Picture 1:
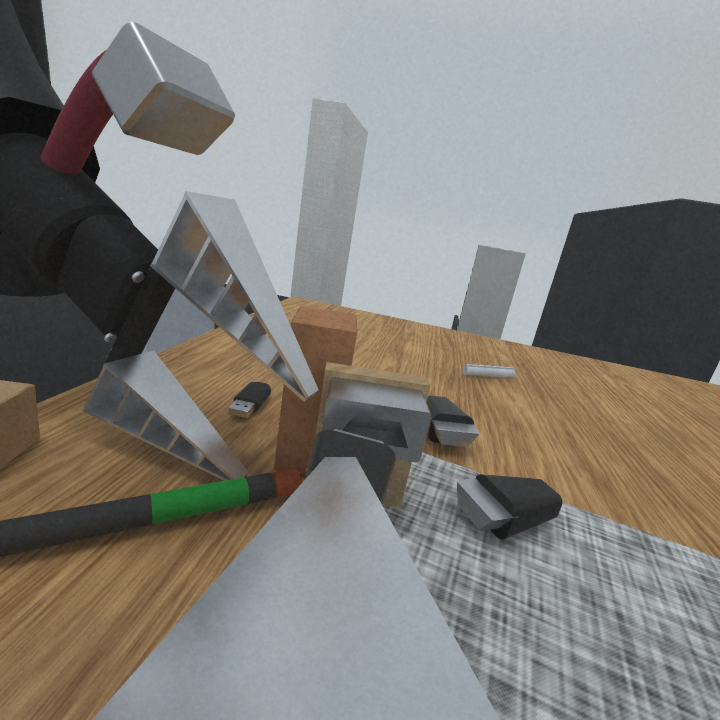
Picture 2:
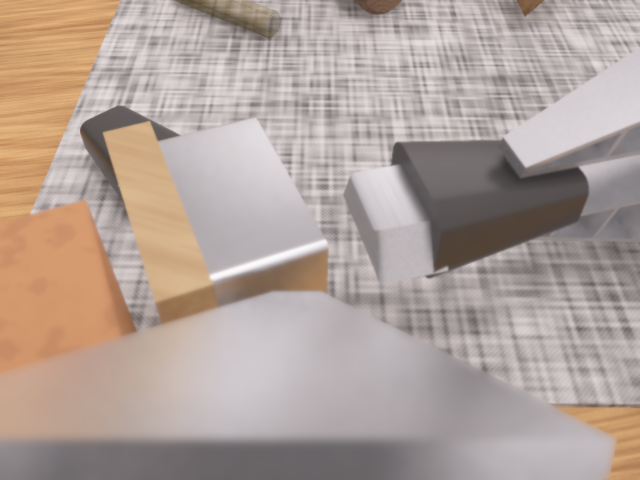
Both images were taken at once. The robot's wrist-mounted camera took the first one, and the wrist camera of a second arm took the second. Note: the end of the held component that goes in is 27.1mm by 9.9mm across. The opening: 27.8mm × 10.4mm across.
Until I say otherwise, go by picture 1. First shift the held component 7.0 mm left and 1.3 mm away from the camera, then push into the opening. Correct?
Not yet. That move goes the wrong way. Tilt the held component's rear end 8.4° right and 2.3° away from the camera, pivoting on its tip. Roll it 2.6° counterclockwise, as seen from its rear end. Shift the held component 7.0 mm right and 1.3 mm away from the camera. Then push it straight in.

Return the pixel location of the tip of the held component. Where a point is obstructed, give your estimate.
[355, 446]

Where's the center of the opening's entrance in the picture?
[374, 431]

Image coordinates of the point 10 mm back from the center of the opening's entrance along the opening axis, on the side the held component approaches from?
[376, 445]

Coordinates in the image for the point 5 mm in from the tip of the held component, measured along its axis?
[353, 454]

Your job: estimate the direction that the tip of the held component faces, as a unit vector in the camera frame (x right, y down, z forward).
[0.15, -0.30, 0.94]

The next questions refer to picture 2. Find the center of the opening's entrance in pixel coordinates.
[289, 212]

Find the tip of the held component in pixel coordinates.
[360, 219]

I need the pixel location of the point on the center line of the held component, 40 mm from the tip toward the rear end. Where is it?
[541, 185]

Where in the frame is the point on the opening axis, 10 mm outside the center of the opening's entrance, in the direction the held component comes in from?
[334, 198]

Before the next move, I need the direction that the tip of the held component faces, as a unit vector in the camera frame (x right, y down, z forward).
[-0.97, 0.19, -0.16]

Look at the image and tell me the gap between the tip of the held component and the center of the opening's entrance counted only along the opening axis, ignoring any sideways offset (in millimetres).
12.7 mm

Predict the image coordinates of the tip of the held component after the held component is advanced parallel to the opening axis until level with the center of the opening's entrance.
[302, 237]

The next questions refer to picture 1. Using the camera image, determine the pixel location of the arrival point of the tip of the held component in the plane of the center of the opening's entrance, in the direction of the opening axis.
[355, 428]

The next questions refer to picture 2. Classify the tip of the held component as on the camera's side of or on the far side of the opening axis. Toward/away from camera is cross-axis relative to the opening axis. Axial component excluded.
camera's side

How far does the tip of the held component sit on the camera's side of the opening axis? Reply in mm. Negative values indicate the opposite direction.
4.5

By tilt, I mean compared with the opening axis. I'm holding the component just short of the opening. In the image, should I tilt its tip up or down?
Down

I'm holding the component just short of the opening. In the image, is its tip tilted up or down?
Up
